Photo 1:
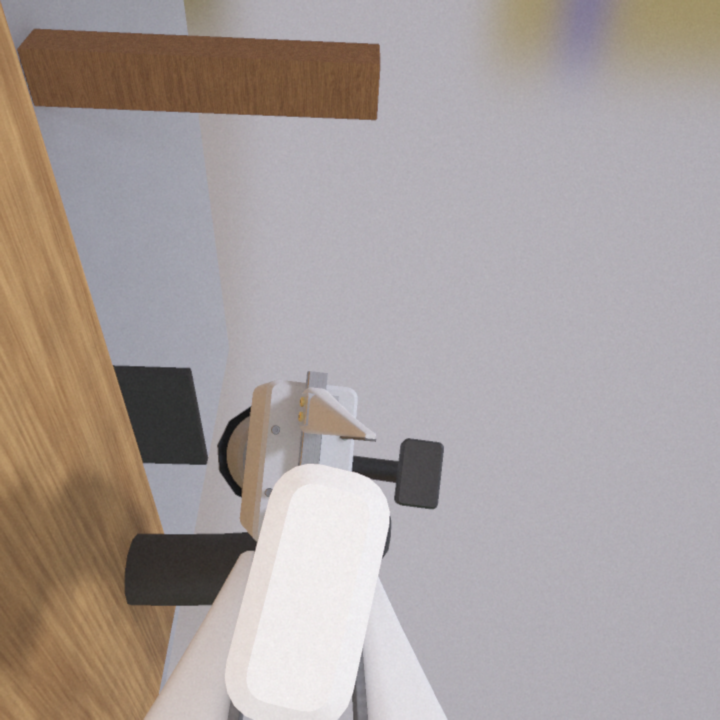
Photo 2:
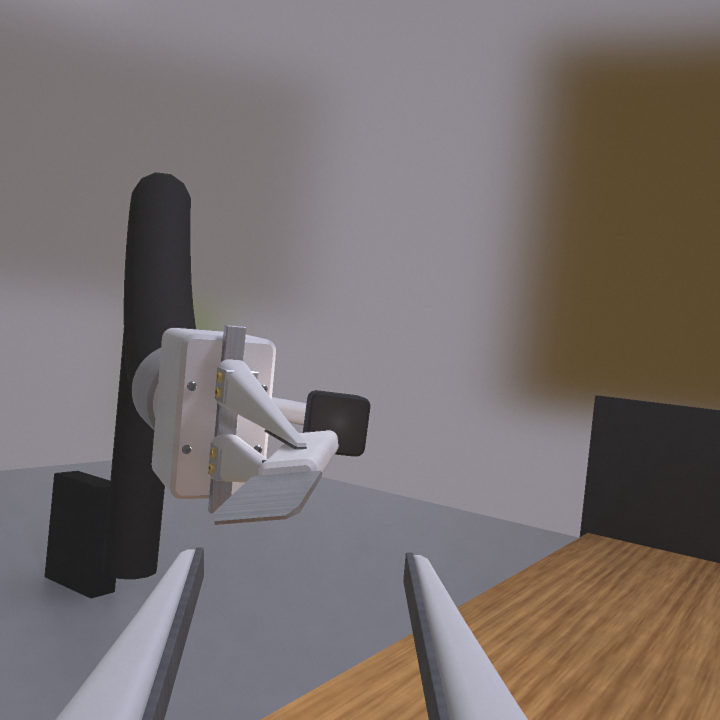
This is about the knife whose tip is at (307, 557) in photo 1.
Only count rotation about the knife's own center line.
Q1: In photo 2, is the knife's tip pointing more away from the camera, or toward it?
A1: Toward
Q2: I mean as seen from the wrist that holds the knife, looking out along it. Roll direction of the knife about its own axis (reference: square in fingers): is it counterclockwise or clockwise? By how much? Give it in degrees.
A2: Clockwise, 12°
